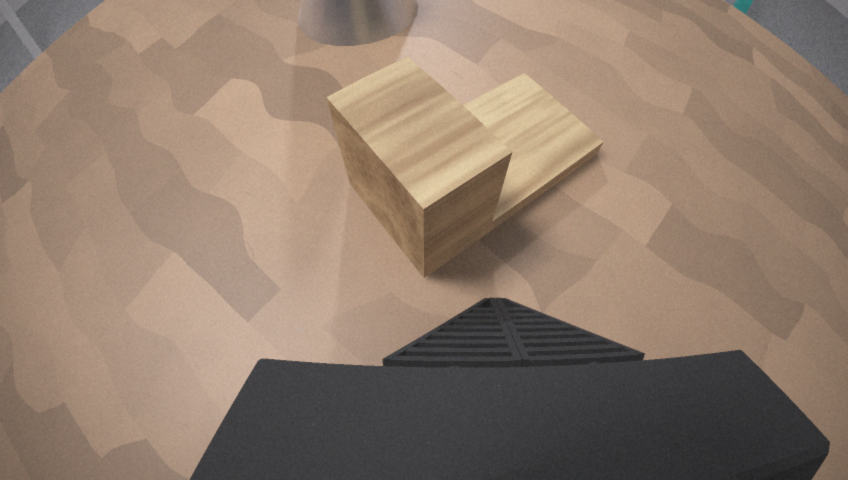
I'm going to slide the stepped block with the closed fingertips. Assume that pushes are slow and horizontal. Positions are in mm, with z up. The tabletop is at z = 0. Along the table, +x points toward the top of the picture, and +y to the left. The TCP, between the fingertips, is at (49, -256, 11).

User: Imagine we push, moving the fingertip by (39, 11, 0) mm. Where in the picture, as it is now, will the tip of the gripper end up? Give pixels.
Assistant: (460, 217)

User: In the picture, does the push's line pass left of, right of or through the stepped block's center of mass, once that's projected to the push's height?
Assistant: Through it

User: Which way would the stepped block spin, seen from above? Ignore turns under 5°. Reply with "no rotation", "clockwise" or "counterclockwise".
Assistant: no rotation

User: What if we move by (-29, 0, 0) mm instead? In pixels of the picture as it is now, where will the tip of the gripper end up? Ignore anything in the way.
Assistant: (497, 396)

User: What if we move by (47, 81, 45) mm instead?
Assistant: (250, 132)

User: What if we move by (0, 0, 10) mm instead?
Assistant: (498, 306)

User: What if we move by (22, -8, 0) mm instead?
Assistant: (511, 257)
